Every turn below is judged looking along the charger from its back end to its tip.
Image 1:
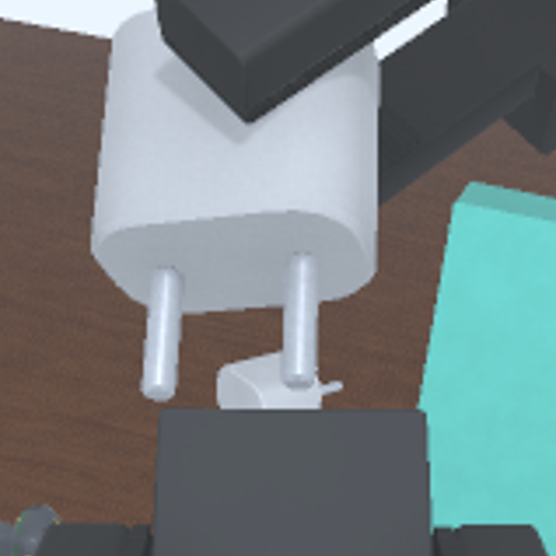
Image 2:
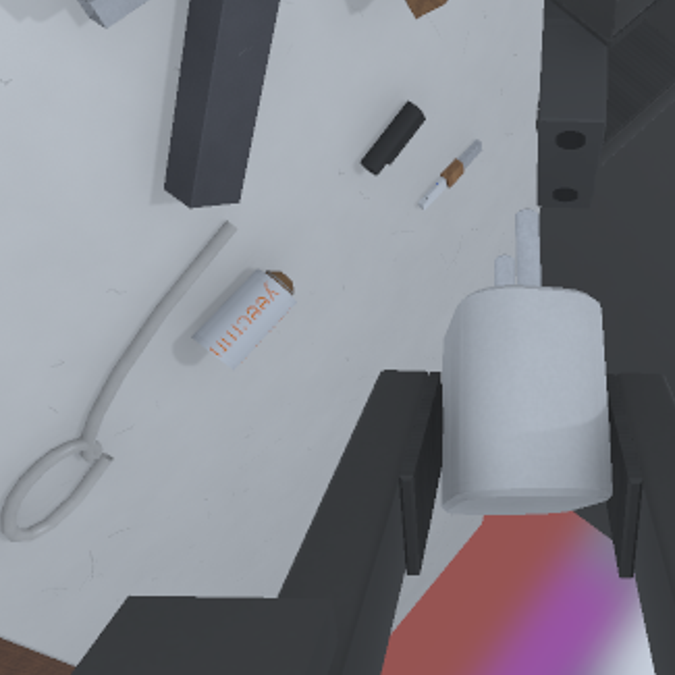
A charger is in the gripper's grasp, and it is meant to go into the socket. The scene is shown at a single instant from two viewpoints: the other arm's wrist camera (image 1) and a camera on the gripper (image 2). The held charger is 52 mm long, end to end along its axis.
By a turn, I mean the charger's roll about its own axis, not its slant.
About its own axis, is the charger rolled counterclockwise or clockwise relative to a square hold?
clockwise
